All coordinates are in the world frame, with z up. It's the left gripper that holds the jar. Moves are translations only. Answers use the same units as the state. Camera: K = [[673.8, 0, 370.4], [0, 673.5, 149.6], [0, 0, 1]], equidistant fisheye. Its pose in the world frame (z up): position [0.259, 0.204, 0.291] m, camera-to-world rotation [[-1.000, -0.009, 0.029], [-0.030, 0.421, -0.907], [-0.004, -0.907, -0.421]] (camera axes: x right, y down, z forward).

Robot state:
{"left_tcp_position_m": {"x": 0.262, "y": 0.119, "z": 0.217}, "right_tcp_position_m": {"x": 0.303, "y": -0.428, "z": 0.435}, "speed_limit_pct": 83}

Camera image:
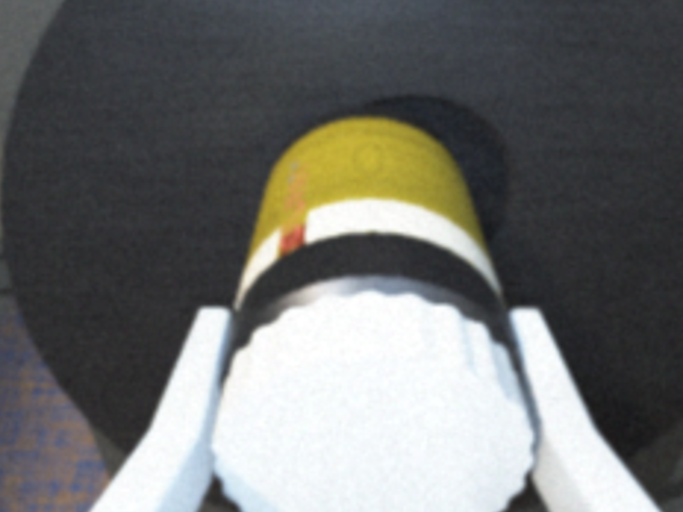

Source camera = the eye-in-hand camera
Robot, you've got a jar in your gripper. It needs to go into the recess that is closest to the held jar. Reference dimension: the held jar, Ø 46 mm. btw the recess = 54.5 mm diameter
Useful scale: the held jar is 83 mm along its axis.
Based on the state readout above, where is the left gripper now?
{"x": 0.262, "y": 0.119, "z": 0.217}
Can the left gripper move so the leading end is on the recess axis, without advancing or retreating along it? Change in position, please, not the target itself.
{"x": -0.010, "y": -0.001, "z": -0.006}
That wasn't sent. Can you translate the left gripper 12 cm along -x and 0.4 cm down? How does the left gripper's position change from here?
{"x": -0.120, "y": 0.000, "z": -0.004}
